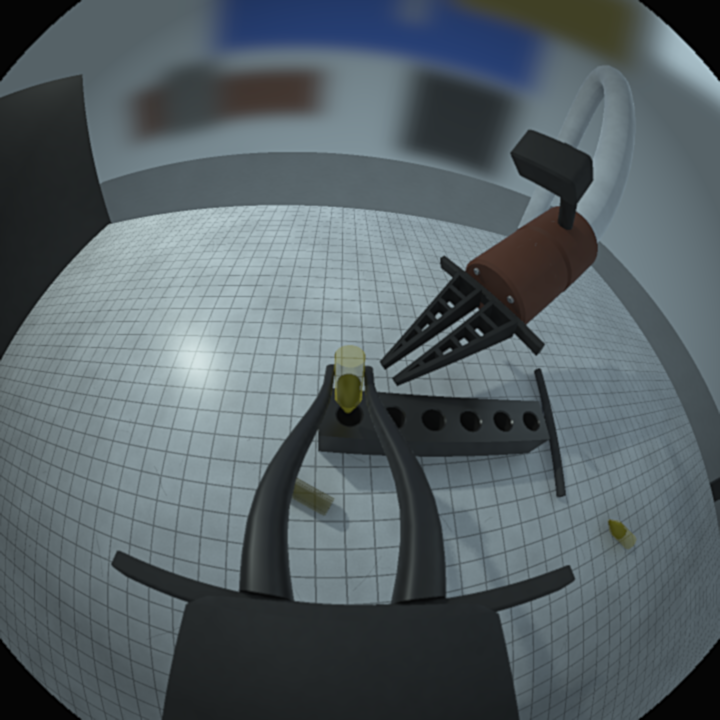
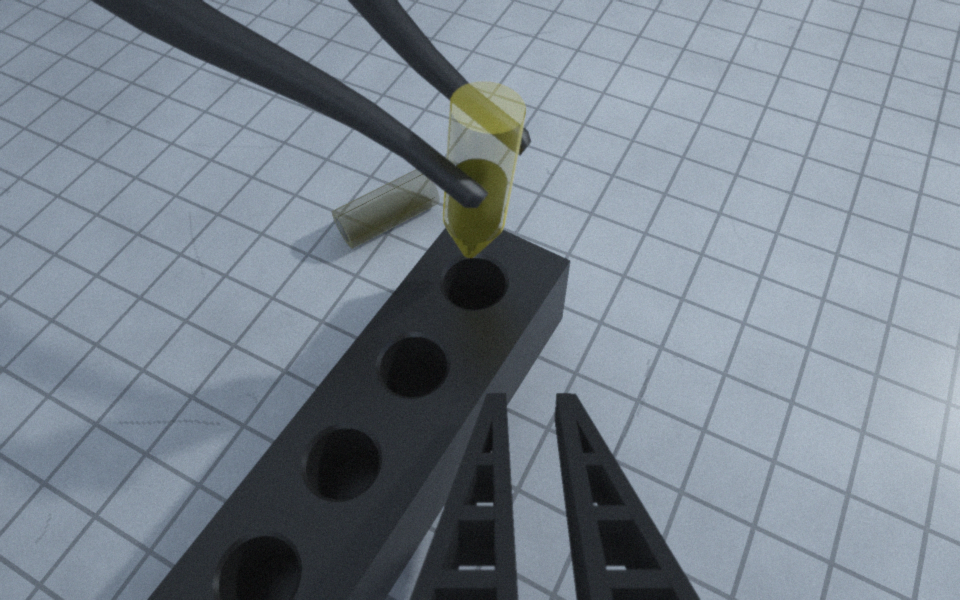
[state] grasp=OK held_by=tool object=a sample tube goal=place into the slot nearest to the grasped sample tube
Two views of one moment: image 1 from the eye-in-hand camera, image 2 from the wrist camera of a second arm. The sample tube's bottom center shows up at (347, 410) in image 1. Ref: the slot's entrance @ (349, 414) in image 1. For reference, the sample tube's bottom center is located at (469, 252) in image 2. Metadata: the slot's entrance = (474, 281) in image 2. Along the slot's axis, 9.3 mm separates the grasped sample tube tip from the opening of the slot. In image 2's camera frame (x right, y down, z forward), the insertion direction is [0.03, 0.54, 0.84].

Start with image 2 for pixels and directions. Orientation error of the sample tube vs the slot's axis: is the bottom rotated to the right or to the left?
Left
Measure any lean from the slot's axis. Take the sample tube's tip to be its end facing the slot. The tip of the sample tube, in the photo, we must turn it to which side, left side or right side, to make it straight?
right
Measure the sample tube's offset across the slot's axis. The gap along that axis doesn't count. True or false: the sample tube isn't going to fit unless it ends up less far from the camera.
True
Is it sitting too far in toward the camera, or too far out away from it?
Too far out away from it
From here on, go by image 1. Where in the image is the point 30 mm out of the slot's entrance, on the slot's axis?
(354, 389)
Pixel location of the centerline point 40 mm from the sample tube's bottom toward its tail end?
(349, 365)
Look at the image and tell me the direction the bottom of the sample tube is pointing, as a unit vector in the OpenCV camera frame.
[-0.05, 0.69, 0.73]
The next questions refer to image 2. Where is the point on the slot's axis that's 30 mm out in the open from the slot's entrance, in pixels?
(468, 206)
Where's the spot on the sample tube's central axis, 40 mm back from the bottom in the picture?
(484, 132)
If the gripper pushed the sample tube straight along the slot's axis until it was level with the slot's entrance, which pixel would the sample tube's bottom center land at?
(471, 273)
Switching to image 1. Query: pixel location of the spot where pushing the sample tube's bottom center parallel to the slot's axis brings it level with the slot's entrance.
(346, 416)
